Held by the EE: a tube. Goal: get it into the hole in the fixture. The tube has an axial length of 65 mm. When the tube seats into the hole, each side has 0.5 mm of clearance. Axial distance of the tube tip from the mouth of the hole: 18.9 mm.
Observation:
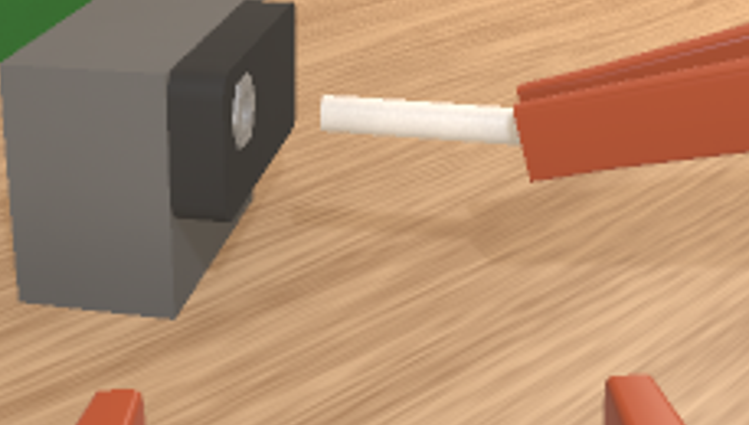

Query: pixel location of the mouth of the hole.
(246, 111)
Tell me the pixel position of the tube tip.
(323, 113)
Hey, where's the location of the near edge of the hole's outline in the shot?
(241, 111)
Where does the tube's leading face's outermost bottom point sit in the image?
(322, 131)
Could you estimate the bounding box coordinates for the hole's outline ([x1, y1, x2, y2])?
[241, 91, 251, 131]
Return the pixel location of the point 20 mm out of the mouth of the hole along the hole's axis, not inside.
(327, 117)
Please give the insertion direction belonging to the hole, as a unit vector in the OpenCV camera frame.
[-0.98, -0.07, 0.17]
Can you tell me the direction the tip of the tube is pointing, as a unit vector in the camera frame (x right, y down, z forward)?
[-0.98, -0.07, 0.17]
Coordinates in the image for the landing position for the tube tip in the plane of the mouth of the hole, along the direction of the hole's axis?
(246, 107)
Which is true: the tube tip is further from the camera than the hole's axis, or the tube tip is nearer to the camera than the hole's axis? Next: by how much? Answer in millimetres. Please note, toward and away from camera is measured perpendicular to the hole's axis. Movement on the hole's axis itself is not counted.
Hard to tell from this view: somewhere between 8.0 mm nearer and 7.0 mm further. I'd look again from closer, or from another side.
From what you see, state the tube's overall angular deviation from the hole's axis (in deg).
0°
